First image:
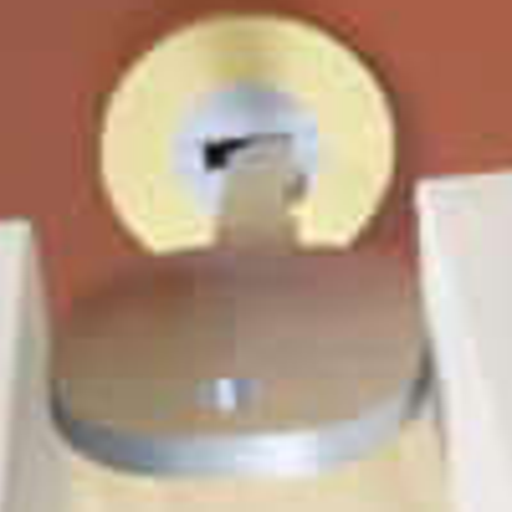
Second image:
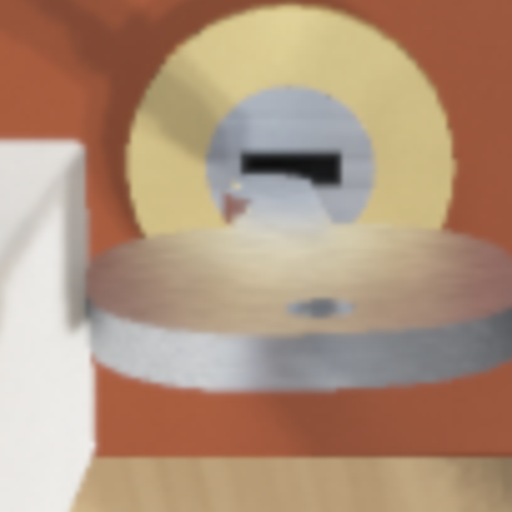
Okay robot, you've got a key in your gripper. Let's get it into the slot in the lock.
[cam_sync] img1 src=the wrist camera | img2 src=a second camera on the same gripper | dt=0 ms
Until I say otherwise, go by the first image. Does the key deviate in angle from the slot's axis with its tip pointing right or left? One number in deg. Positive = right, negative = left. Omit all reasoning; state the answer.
+8.2
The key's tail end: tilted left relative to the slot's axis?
Yes
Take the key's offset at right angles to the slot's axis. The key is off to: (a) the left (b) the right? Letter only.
b
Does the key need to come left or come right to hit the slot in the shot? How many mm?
Left, 2 mm
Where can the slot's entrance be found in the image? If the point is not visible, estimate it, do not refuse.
(247, 151)
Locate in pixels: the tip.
(275, 149)
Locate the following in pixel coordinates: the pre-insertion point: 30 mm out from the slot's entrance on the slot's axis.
(270, 329)
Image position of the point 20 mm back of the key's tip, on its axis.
(255, 264)
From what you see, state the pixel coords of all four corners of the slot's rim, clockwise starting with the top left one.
(201, 141), (290, 132), (292, 162), (204, 171)
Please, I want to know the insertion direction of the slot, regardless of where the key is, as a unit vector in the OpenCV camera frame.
[-0.02, -0.39, 0.92]
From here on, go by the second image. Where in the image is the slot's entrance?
(290, 168)
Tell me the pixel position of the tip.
(258, 187)
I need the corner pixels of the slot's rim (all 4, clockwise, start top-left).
(241, 150), (340, 150), (340, 186), (241, 186)
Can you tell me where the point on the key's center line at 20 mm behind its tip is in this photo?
(285, 249)
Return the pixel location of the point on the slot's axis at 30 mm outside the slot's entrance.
(270, 263)
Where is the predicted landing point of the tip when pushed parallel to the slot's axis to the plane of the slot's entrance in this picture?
(260, 181)
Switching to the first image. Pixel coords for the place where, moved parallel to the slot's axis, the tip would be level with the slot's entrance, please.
(273, 138)
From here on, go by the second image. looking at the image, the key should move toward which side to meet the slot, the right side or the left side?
the right side
